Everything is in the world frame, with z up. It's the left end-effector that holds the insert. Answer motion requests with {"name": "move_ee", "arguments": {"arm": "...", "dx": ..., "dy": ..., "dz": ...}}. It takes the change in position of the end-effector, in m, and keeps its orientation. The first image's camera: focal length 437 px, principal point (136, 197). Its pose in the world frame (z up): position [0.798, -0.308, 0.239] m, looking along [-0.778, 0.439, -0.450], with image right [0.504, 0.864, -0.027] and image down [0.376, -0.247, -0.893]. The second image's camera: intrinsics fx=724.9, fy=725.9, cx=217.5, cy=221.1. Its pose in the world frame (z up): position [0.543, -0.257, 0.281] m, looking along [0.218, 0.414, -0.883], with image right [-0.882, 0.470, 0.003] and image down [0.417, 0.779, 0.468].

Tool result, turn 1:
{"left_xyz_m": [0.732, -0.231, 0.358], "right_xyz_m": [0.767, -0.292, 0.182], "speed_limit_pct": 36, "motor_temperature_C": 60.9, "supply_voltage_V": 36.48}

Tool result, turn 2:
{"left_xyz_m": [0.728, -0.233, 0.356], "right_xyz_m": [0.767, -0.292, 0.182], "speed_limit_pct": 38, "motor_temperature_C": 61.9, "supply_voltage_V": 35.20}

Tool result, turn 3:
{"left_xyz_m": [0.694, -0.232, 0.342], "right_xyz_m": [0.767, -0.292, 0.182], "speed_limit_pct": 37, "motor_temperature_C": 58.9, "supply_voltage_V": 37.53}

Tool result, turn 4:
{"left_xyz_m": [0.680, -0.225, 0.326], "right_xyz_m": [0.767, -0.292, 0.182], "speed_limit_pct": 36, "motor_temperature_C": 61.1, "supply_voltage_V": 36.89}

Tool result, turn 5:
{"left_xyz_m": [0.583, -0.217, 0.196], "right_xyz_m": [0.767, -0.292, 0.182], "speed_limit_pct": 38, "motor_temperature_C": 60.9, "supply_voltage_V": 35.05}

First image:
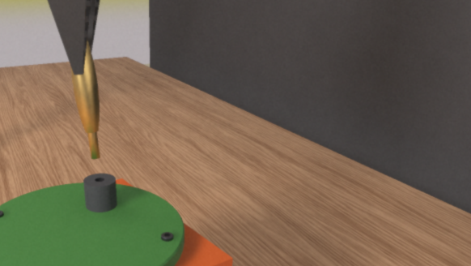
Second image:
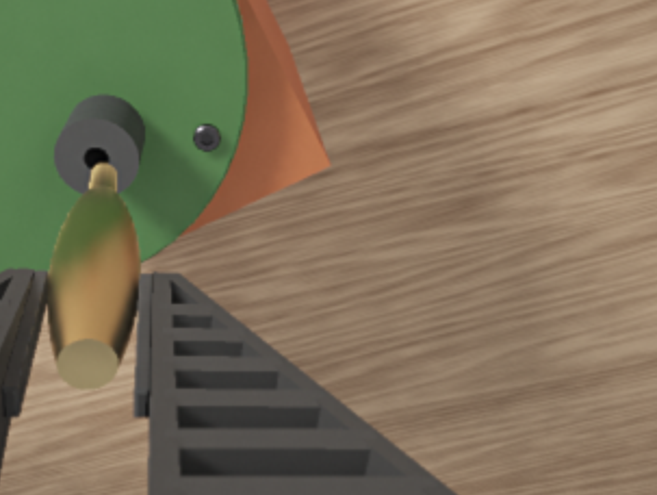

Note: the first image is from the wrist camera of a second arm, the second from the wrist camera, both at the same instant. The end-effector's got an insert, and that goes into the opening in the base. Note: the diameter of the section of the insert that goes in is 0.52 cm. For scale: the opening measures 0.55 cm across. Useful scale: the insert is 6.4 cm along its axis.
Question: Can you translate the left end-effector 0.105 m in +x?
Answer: {"name": "move_ee", "arguments": {"arm": "left", "dx": 0.105, "dy": 0.000, "dz": 0.000}}
